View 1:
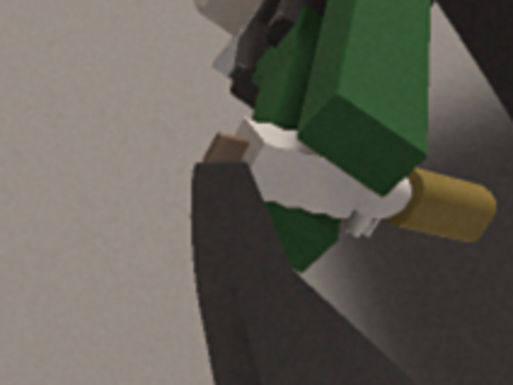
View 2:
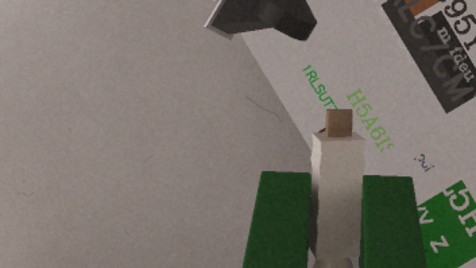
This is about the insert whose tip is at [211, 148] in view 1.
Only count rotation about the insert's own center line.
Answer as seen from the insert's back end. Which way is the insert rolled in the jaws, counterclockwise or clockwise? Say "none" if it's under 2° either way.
clockwise
